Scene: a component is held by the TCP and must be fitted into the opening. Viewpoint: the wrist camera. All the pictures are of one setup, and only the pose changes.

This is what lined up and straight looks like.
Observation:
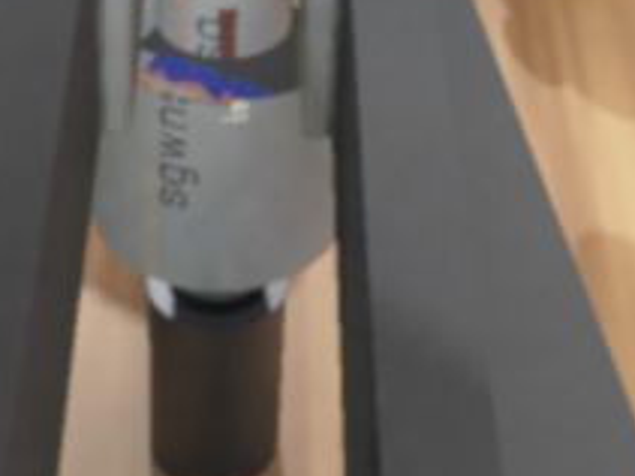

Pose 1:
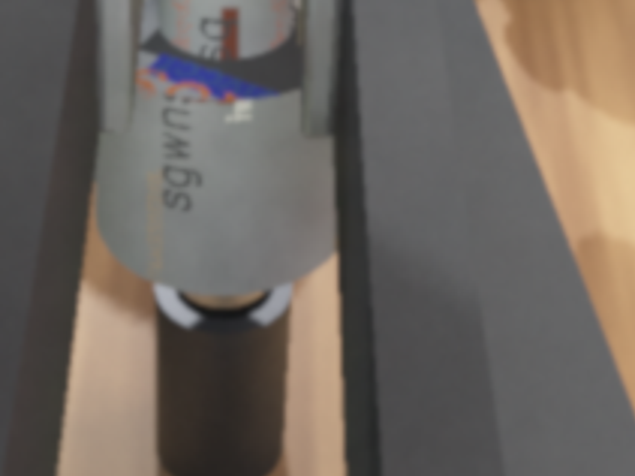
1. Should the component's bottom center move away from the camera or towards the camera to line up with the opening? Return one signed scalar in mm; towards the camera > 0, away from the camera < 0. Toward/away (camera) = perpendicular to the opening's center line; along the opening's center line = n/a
-2.4
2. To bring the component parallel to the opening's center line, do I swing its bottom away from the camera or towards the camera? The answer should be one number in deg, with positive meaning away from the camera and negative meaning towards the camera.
1.4
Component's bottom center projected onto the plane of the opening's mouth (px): (223, 302)
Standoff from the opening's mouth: 3.5 mm

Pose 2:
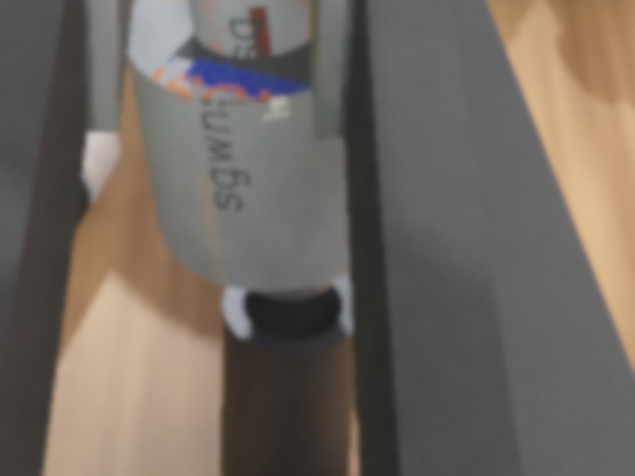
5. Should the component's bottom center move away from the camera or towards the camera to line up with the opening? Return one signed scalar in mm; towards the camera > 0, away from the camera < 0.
1.7
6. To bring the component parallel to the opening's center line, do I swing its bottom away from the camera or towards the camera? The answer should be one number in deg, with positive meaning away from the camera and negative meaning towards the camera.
0.2
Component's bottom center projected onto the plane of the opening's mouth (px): (293, 291)
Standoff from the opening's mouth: 3.0 mm

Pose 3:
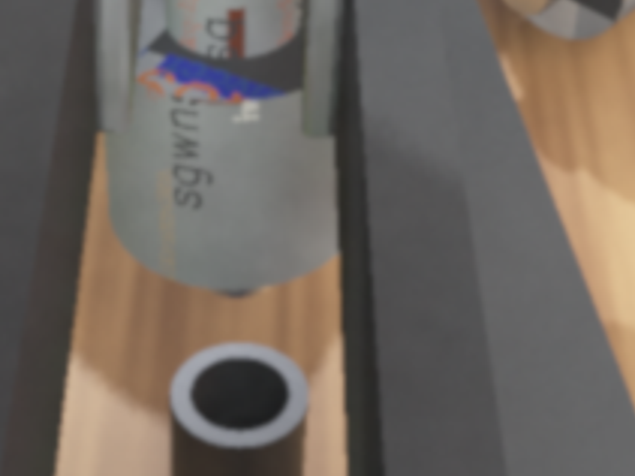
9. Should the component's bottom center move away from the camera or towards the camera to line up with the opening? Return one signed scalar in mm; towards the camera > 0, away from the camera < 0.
5.3
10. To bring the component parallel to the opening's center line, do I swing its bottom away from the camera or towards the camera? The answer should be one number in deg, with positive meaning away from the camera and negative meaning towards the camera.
-0.4
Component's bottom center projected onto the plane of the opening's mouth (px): (235, 352)
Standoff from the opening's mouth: 11.4 mm

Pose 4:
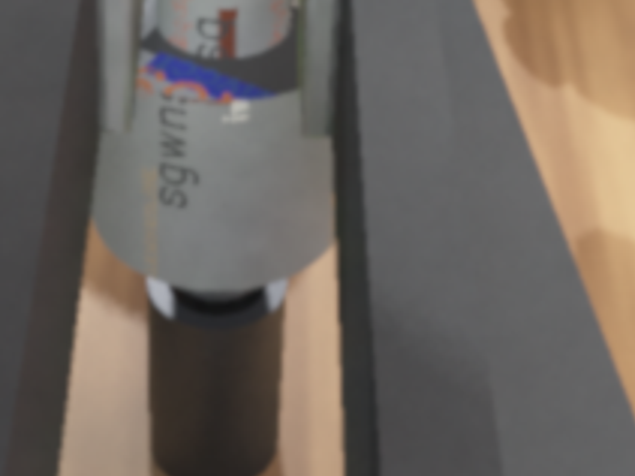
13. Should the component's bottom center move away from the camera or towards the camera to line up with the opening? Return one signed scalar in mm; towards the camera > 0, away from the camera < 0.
0.1
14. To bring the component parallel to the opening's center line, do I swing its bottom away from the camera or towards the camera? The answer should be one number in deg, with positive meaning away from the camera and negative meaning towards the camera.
0.0
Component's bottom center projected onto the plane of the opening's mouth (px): (217, 278)
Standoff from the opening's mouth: 1.5 mm

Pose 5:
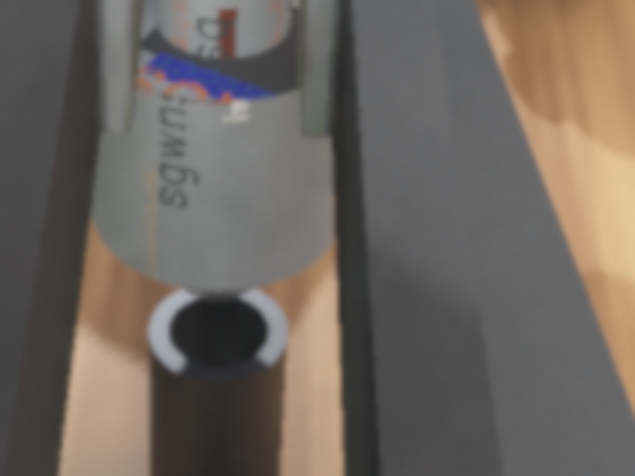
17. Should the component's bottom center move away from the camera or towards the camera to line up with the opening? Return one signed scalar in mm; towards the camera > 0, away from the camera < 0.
2.6
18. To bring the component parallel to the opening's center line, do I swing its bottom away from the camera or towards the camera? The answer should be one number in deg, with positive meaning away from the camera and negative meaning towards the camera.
0.0
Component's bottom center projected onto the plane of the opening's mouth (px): (217, 310)
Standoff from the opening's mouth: 5.5 mm

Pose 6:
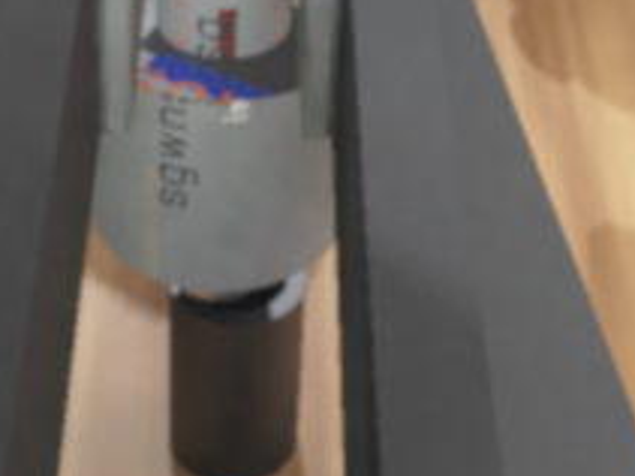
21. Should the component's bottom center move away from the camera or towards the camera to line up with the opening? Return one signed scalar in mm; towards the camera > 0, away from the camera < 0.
-0.8
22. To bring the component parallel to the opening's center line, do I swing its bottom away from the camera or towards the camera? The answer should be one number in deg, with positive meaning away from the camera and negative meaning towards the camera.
0.0
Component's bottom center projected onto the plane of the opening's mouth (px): (217, 281)
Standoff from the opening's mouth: 1.8 mm

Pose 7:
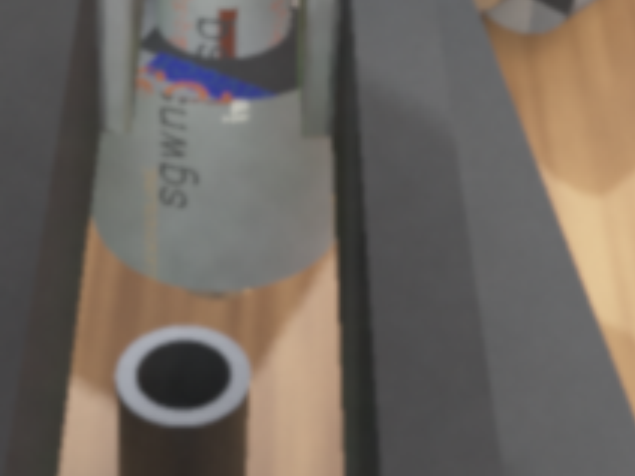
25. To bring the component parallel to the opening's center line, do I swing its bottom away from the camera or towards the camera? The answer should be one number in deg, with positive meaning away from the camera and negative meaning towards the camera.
0.0
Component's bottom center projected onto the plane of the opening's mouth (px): (215, 375)
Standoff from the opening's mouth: 14.2 mm
